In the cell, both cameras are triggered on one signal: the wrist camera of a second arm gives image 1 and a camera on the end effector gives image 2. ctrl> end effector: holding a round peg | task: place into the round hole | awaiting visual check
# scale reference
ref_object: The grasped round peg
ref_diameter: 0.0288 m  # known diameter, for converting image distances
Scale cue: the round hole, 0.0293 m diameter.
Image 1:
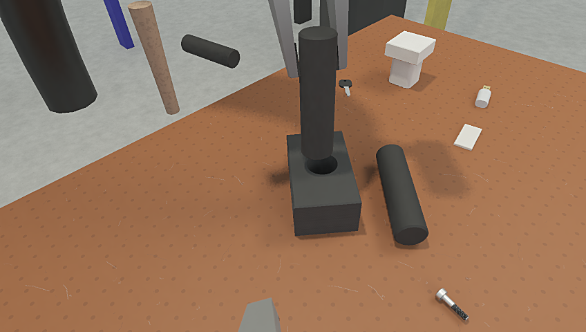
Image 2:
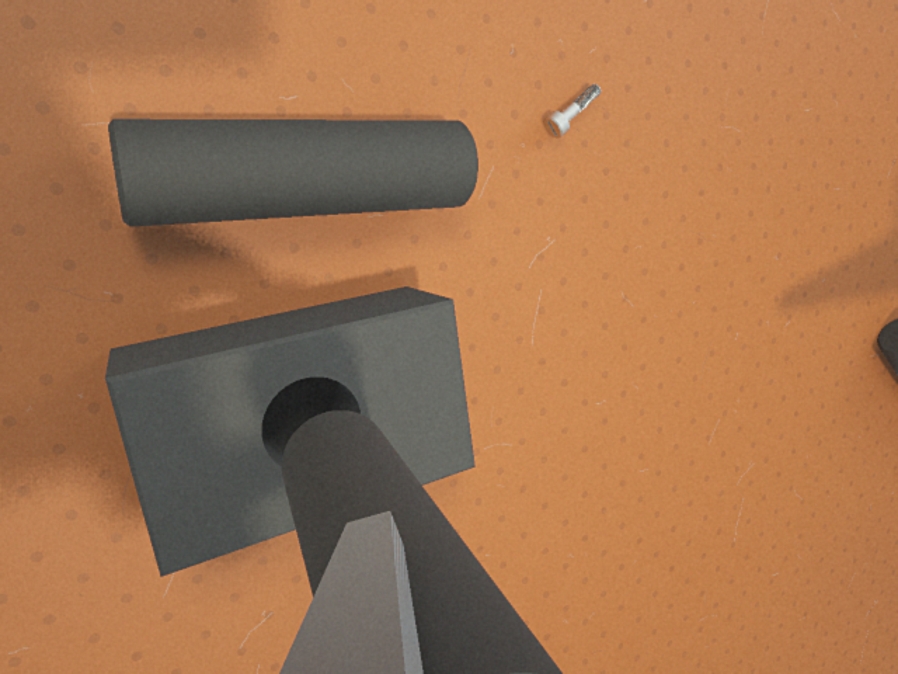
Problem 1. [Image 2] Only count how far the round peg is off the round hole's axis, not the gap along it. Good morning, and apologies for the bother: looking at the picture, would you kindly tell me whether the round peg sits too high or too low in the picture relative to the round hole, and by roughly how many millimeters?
Too low, by 5 mm
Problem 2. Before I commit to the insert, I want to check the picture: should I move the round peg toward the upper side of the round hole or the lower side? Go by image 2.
Move it toward the upper side in the picture.
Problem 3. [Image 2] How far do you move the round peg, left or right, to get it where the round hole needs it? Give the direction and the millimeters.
2 mm left
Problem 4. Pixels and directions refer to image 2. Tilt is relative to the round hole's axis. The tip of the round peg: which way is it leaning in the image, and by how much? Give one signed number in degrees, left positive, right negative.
-5.9°
